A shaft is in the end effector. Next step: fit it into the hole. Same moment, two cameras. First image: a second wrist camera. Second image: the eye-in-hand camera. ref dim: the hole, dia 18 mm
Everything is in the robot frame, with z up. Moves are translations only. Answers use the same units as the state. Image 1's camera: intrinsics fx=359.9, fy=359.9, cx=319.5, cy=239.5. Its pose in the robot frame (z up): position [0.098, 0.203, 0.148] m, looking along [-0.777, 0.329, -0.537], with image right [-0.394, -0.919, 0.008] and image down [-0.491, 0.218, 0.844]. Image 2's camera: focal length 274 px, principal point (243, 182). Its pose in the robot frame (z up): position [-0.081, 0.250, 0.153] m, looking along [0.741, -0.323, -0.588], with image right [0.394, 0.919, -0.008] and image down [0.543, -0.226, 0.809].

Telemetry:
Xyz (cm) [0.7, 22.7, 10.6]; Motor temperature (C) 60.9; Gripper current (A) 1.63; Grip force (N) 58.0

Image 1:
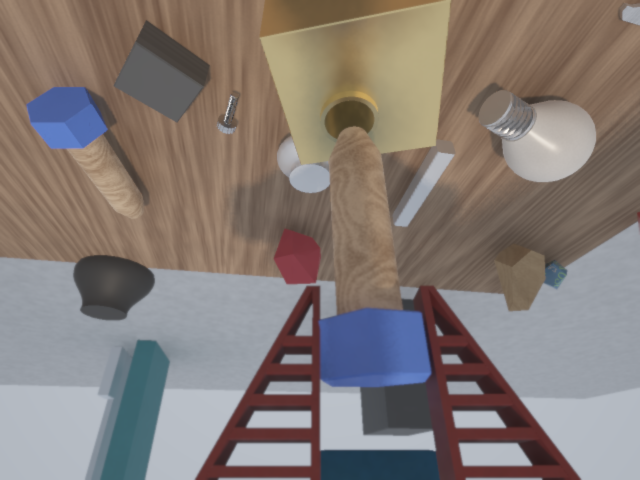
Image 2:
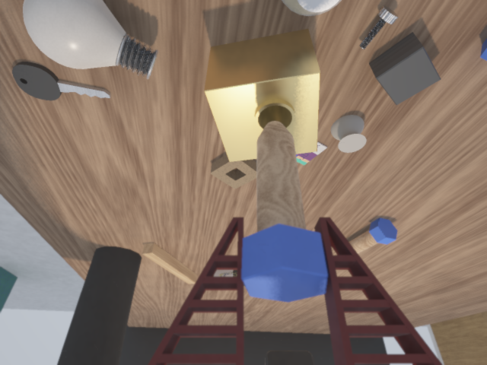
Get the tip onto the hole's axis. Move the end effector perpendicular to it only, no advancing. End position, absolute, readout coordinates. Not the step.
[0.8, 22.8, 10.6]

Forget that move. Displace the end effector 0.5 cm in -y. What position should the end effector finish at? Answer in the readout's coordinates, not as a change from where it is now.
[0.7, 22.2, 10.6]
